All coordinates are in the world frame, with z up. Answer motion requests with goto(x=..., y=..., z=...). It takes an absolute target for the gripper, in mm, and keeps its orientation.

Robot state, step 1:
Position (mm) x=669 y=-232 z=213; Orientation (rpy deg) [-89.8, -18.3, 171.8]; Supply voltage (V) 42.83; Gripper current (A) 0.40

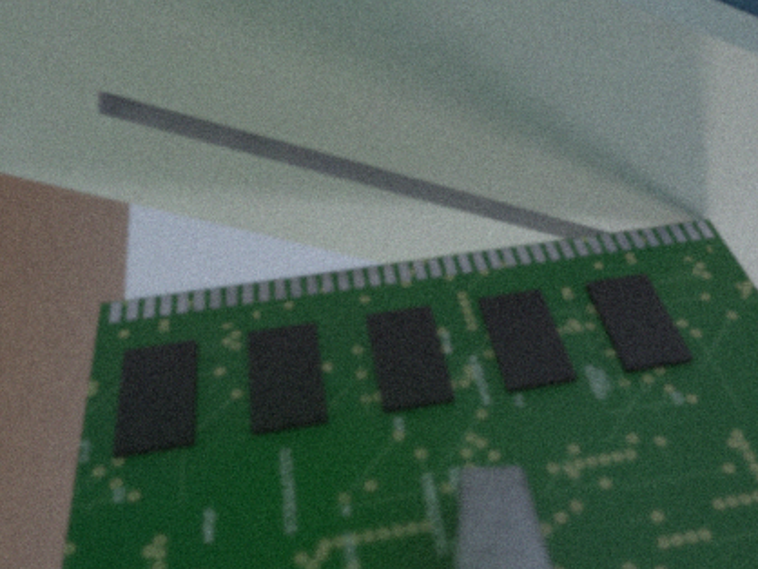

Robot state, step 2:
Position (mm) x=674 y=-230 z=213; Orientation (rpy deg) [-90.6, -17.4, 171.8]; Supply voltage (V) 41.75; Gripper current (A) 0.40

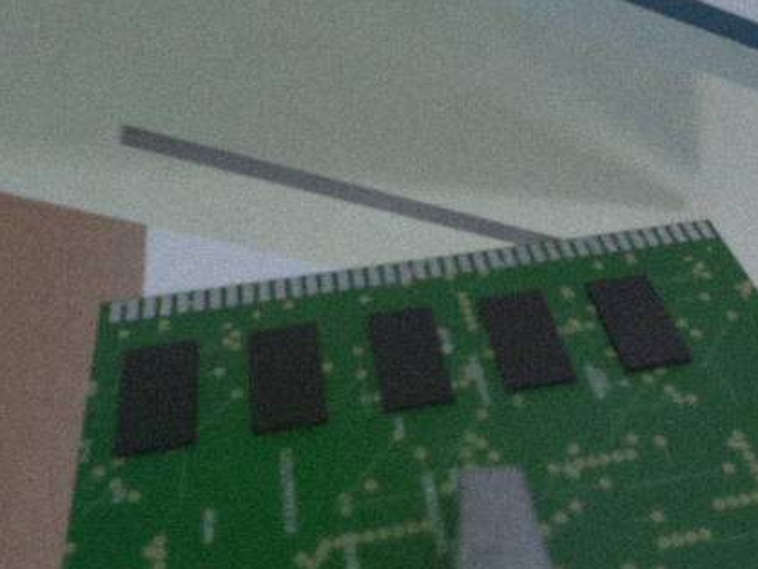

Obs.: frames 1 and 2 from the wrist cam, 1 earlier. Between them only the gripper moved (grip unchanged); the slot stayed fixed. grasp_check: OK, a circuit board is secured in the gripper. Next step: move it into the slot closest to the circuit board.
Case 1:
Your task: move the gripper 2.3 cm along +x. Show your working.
Now at x=674 y=-230 z=213
Move by x=23 y=0 z=0
x: 674 + 23 = 697
y: -230 + 0 = -230
z: 213 + 0 = 213
Final answer: goto(x=697, y=-230, z=213)
